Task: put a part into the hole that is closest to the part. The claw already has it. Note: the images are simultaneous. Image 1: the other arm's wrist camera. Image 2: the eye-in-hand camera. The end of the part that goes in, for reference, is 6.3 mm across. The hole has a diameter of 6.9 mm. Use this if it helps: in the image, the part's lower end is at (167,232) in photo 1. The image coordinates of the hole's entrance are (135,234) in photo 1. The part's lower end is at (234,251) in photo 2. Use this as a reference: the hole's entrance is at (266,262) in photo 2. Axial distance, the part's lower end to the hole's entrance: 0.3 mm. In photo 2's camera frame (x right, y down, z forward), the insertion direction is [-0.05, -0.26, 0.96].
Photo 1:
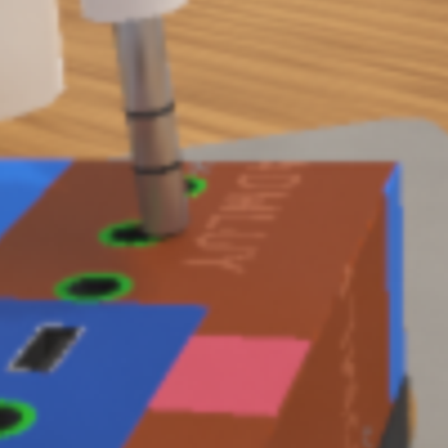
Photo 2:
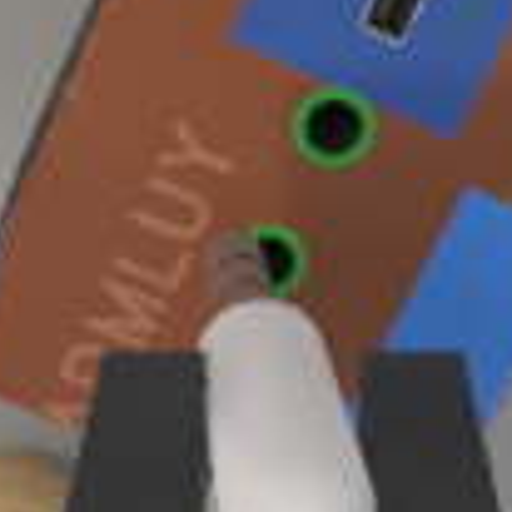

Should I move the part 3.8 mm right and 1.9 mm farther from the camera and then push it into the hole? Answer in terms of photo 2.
Not yet. Tilt the part's tail end 4° left, pivoting on its tip. Then make that move, and slide it straight in.
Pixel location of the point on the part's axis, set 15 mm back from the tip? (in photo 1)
(151,122)
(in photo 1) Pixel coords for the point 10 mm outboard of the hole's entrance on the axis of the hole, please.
(129,161)
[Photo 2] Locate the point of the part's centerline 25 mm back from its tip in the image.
(255,338)
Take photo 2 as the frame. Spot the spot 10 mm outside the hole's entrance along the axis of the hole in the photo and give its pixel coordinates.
(270,294)
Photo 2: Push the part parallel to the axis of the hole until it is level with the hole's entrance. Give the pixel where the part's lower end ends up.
(234,250)
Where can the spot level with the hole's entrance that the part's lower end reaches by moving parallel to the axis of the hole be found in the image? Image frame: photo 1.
(167,234)
